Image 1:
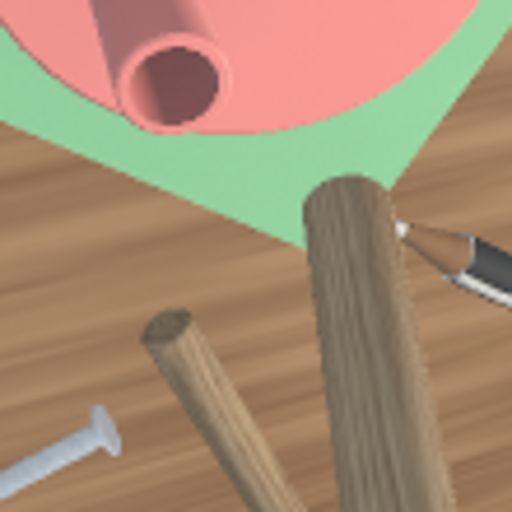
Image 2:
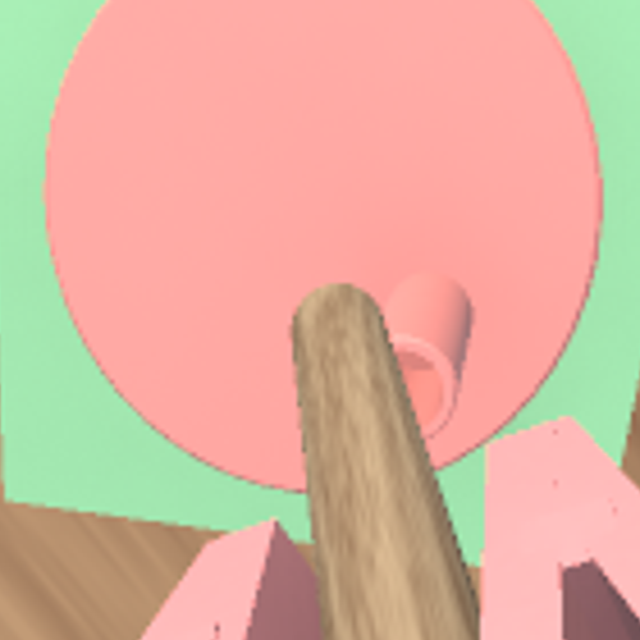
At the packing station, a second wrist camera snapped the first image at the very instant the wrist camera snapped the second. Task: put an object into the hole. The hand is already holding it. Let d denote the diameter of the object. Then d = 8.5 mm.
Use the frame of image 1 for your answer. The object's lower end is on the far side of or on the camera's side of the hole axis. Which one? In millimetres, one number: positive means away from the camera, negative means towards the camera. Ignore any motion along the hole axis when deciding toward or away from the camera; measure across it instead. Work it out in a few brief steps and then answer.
Image 1: leading end at (346, 205), hole at (174, 87)
Image 2: leading end at (337, 329), hole at (401, 392)
Let g be the gap along the axis, d the offset away from image 1's camera, and s the offset to the right in image 1
s ≈ 10.8 mm
In image 1 it looks 15.8 mm out along the axis: 0.48 g + 0.87 d - 0.07 s = 15.8
In image 2 it looks -3.3 mm out along the axis: 0.28 g - 0.88 d - 0.38 s = -3.3
Solving: g = 22.9 mm, d = 6.4 mm
Final answer: +6.4

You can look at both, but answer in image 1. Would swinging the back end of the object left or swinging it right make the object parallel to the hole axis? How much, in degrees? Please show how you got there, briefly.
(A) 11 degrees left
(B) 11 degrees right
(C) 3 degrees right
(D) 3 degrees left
Leading end at (346, 205)
30 mm back along its center line: (390, 465)
If it were straight, that would be at (453, 415)
The difference has a component of 76.8 px left
At about 13.28 px/mm, that's 76.8 / 13.28 = 5.8 mm
Its back end leans asin(5.8 / 30) = 11° that way, so its leading end points right
Final answer: B

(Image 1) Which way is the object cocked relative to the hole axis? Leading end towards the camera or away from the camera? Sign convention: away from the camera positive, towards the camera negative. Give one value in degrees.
-5
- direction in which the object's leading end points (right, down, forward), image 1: [-0.21, -0.60, 0.77]
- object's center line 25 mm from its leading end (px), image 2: (358, 429)
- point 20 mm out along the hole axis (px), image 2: (381, 449)
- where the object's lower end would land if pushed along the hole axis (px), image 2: (368, 280)
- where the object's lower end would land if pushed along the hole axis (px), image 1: (290, 94)
